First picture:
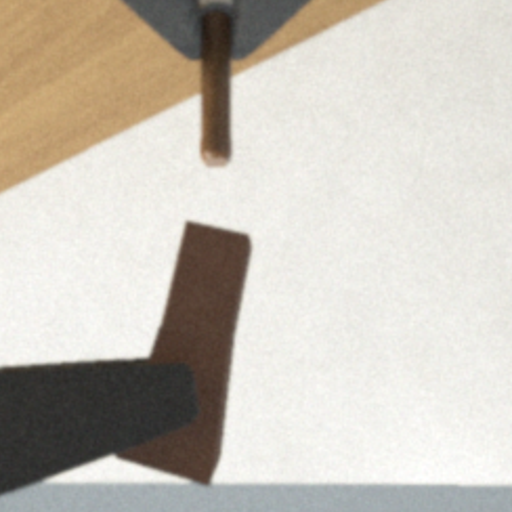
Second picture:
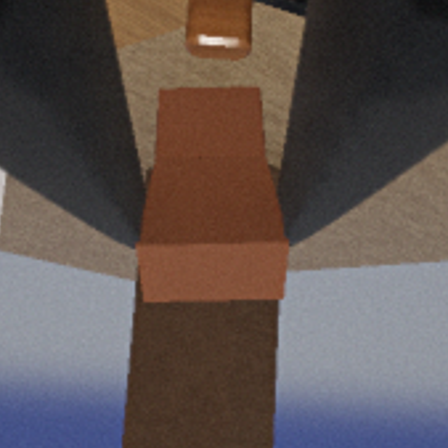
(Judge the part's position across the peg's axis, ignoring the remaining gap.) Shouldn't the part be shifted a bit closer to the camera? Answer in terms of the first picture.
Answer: Yes
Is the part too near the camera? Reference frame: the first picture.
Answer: No
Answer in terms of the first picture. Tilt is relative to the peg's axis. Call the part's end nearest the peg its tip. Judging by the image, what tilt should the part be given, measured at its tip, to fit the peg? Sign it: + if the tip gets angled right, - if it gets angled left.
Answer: -13°
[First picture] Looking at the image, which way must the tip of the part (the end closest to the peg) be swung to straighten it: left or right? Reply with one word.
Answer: left
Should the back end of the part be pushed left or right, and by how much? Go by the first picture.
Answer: Right, 13°
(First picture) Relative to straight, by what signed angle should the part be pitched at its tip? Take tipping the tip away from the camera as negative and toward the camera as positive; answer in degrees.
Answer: +2°
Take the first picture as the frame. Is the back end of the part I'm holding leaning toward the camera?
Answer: Yes.
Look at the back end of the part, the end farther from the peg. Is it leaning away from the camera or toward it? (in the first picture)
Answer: Toward it
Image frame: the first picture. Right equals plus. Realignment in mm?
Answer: -1 mm
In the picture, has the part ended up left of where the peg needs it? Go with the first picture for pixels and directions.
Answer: No
